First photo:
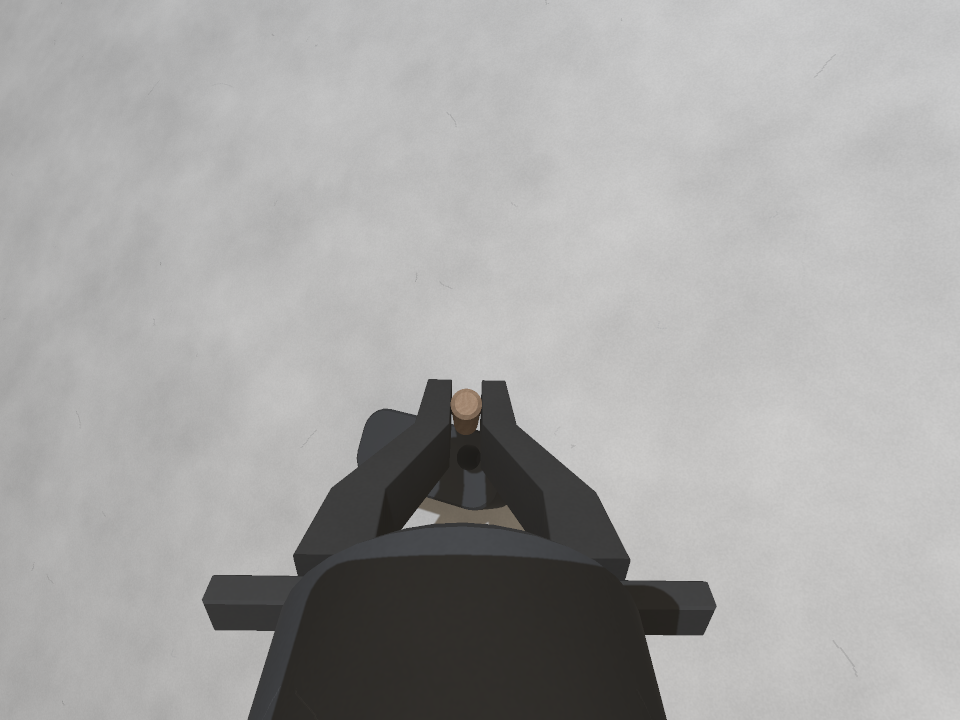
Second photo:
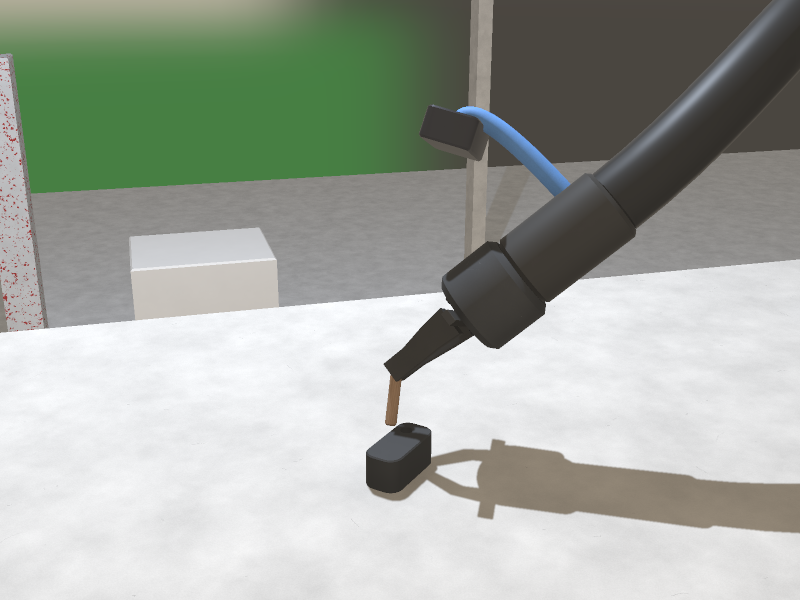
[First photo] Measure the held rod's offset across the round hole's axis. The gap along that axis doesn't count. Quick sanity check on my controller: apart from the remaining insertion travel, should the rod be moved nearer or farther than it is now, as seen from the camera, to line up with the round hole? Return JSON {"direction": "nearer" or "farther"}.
{"direction": "nearer"}

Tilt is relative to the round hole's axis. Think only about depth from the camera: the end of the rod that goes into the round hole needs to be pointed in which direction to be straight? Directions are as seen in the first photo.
Toward the camera

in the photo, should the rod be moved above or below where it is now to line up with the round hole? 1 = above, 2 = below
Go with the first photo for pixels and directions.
2
